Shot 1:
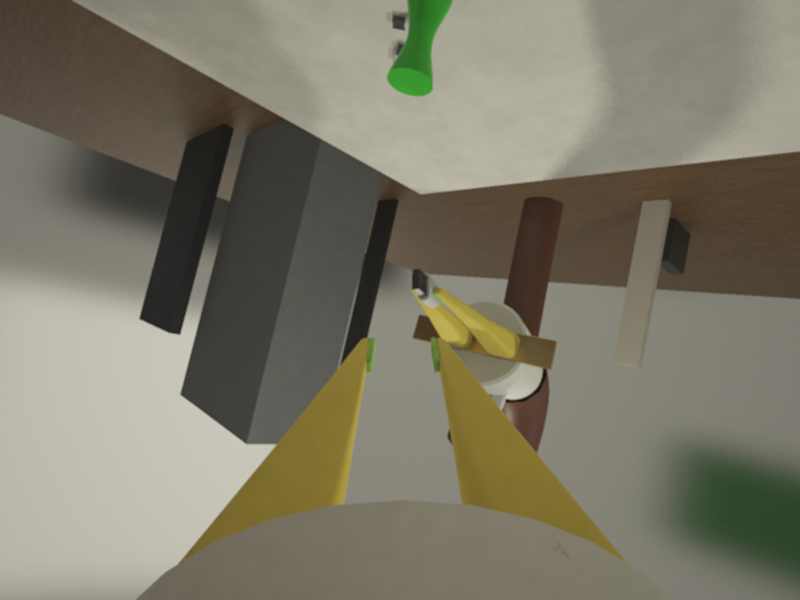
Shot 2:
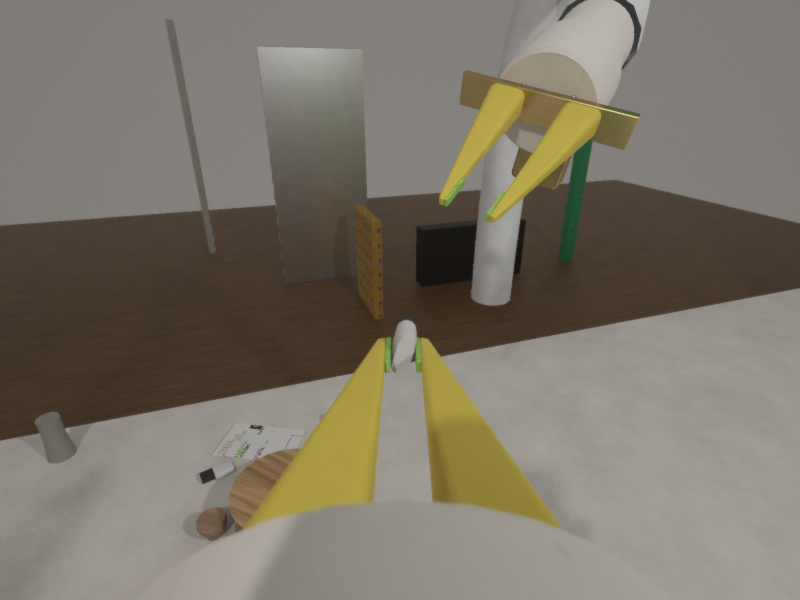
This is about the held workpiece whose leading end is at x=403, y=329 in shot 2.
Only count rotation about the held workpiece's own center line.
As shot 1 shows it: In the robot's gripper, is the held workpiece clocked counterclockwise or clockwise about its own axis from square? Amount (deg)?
16° counterclockwise
